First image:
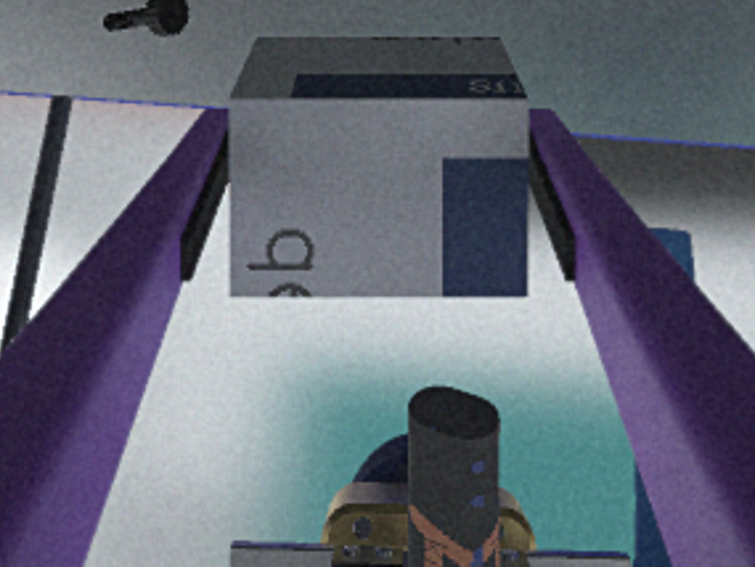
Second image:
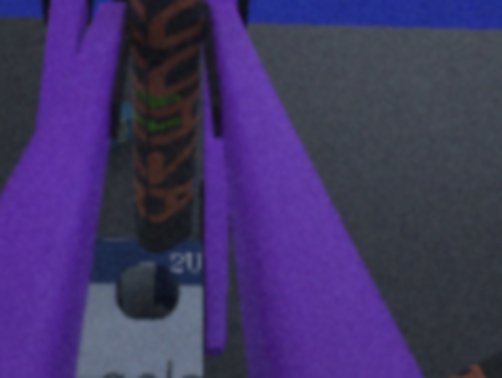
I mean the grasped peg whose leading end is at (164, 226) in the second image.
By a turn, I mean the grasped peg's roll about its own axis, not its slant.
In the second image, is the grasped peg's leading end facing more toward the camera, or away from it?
Away

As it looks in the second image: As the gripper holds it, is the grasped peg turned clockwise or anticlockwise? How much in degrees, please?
26° anticlockwise
